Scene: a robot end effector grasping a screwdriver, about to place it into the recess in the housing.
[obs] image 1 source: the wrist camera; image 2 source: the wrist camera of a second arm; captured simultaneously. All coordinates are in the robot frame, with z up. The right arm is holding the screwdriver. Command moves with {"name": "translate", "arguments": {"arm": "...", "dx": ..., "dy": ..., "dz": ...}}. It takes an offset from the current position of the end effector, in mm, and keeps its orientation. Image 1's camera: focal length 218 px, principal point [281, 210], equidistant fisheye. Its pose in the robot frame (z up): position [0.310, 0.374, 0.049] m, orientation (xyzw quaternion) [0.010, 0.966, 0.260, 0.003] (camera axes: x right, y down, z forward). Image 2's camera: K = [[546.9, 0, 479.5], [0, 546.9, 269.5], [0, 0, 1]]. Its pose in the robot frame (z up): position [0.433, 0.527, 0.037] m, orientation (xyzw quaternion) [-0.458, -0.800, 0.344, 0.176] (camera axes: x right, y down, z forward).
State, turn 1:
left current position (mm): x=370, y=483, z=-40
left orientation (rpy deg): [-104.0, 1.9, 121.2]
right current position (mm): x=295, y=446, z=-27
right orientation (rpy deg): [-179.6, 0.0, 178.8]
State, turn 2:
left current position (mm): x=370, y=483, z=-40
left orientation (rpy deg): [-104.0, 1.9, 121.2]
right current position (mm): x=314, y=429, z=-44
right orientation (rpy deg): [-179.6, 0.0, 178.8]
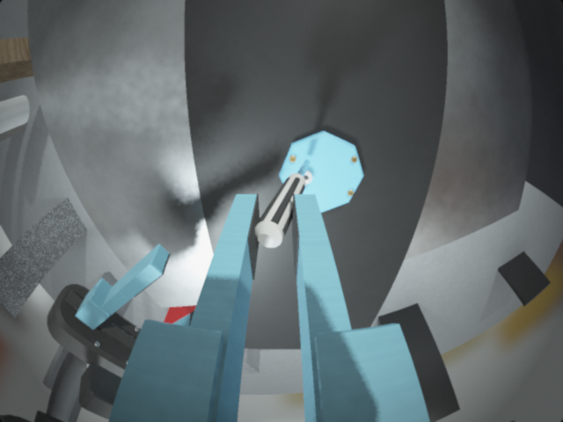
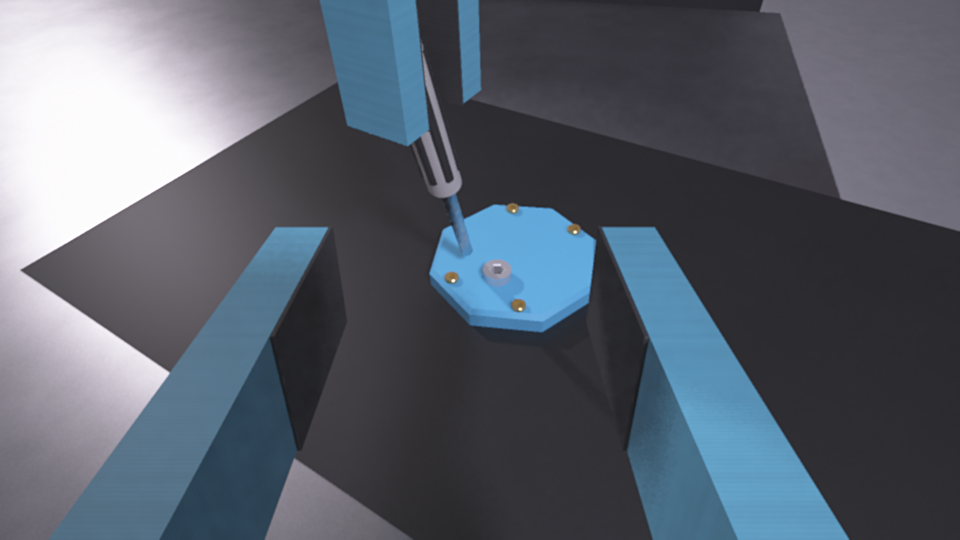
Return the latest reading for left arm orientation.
[-104.0, 1.9, 121.2]
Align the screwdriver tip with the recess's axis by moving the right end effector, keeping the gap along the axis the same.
{"name": "translate", "arguments": {"arm": "right", "dx": 1, "dy": 15, "dz": 0}}
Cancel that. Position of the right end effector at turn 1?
x=295, y=446, z=-27
